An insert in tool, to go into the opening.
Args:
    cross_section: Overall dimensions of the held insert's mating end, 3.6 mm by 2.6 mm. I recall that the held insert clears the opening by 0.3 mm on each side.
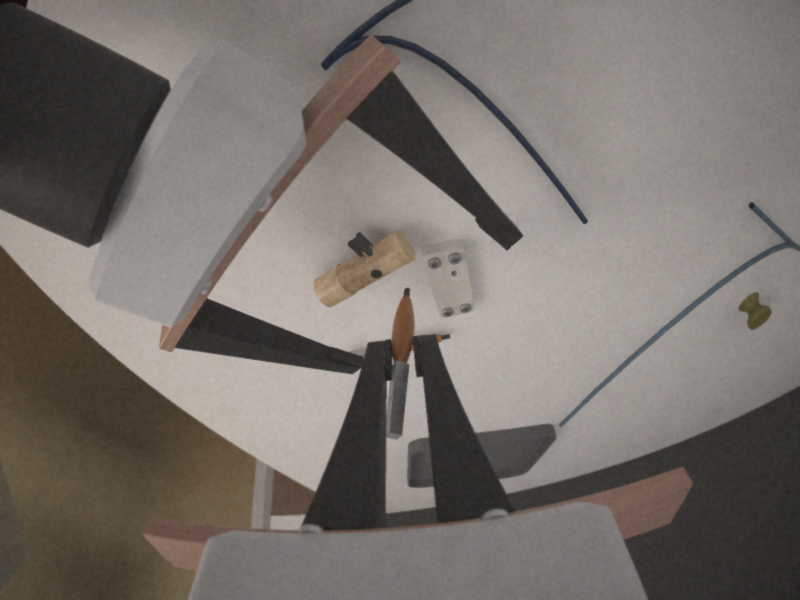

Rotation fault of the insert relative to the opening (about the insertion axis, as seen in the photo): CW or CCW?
CW
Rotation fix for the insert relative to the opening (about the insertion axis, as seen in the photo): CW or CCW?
CCW
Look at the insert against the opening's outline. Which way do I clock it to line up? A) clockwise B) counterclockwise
B
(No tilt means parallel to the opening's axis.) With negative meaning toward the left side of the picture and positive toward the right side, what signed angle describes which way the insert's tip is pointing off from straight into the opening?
+9°
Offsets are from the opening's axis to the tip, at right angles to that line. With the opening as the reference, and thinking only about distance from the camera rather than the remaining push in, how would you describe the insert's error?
Closer to the camera than the target
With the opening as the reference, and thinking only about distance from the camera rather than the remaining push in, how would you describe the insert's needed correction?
Further from the camera
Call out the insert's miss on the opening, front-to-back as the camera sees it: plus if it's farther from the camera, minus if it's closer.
-21 mm
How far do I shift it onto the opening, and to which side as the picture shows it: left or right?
23 mm to the right
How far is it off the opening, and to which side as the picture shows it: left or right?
23 mm to the left
